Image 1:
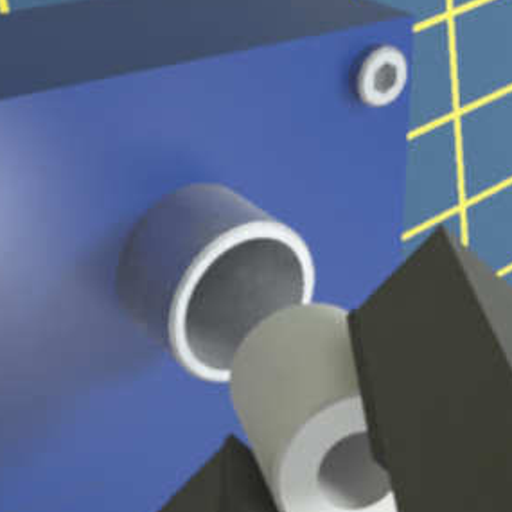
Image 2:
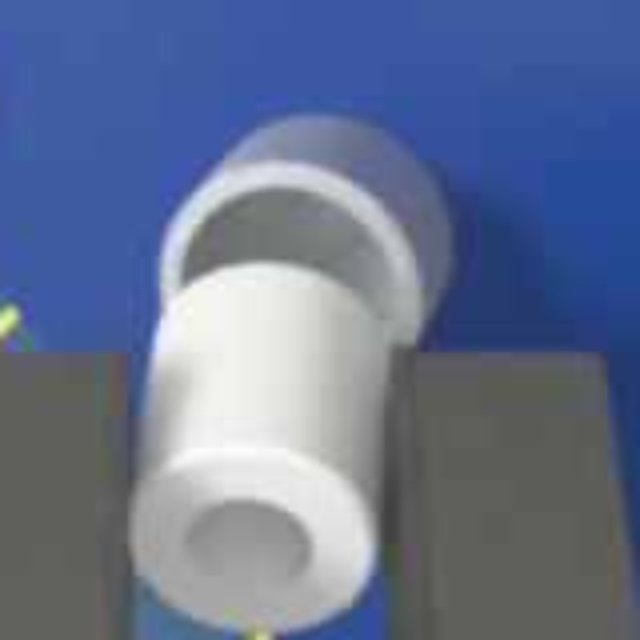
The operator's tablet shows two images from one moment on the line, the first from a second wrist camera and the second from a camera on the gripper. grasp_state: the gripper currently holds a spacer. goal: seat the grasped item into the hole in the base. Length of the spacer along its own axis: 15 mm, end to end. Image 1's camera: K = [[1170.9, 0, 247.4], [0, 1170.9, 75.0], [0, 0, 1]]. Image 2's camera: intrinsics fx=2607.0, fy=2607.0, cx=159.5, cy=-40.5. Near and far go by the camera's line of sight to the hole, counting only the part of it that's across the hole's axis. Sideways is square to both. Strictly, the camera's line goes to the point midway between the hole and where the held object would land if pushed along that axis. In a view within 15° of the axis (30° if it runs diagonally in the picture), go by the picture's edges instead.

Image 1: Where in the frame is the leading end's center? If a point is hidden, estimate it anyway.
(303, 373)

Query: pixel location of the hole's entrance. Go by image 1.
(246, 304)

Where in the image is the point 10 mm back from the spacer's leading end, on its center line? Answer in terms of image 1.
(339, 436)

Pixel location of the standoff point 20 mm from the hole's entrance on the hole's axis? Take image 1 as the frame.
(385, 412)

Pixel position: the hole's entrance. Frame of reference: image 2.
(287, 293)

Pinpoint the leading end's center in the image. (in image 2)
(272, 357)

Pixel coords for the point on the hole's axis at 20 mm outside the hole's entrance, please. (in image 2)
(196, 422)

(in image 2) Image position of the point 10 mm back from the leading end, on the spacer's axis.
(257, 480)

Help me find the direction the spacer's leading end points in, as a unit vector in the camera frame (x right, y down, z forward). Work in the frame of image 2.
[0.11, -0.53, 0.84]

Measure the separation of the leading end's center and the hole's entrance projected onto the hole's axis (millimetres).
10.4 mm

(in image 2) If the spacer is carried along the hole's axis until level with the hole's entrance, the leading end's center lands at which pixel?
(314, 294)

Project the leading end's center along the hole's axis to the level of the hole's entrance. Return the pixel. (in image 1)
(237, 320)

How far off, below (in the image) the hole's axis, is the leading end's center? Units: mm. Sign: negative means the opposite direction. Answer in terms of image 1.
1.7

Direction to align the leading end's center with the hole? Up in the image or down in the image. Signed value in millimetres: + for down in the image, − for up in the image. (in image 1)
-1.7

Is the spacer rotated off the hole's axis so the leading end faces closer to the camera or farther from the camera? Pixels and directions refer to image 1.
Farther

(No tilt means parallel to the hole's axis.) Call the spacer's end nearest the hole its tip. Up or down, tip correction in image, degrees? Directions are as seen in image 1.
Down 11°
